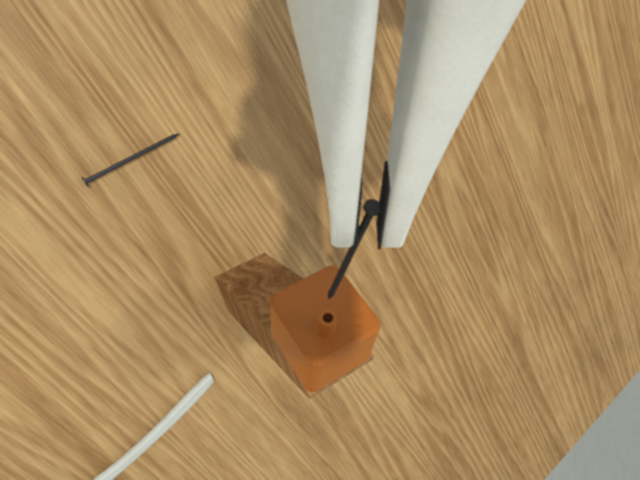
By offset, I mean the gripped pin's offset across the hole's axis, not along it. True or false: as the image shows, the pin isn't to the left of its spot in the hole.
False

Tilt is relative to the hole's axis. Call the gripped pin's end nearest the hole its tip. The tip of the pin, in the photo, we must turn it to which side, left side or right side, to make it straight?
right

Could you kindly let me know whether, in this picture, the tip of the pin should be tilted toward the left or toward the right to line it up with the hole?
The tip should be tilted toward the right.
